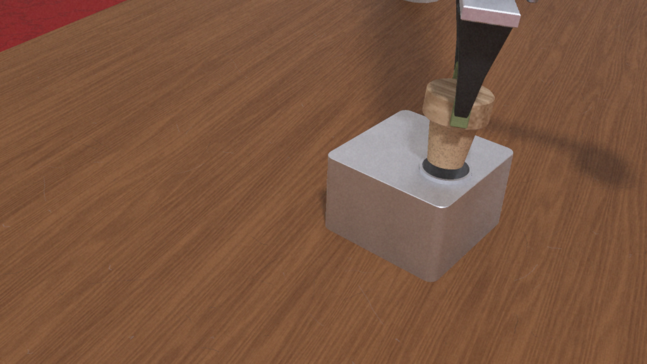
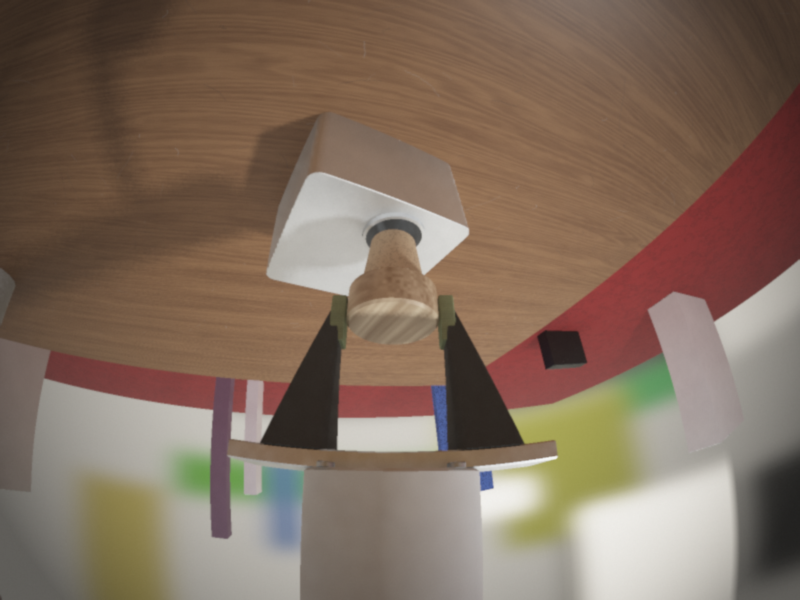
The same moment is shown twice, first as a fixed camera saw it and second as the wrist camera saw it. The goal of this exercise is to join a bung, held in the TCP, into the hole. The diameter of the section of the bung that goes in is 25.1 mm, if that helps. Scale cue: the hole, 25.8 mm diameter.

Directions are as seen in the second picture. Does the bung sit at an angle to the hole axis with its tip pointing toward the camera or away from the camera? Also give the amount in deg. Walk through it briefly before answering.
If it were straight, the bung would be seen about 51° from end-on
It's seen about 47° from end-on
Its back end leans 51 - 47 = 4° toward the camera, so its tip points away from the camera
=> 4° away

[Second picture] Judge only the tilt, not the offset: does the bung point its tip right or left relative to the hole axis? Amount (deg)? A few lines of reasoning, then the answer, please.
Tip at (393, 245)
30 mm back along its center line: (392, 300)
If it were straight, that would be at (398, 303)
The difference has a component of 5.6 px left
At about 2.51 px/mm, that's 5.6 / 2.51 = 2.2 mm
Its back end leans asin(2.2 / 30) = 4° that way, so its tip points right
=> 4° right
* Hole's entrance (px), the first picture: (445, 166)
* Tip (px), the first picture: (445, 160)
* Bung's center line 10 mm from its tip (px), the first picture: (448, 144)
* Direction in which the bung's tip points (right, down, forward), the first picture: [-0.11, 0.87, 0.49]
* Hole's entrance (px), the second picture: (394, 238)
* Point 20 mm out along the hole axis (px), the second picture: (397, 274)
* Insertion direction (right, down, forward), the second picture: [-0.08, -0.86, 0.50]
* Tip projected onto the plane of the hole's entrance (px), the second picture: (392, 239)
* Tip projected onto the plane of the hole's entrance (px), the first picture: (444, 165)

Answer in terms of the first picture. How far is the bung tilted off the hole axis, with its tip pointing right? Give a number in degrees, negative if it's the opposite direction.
-4
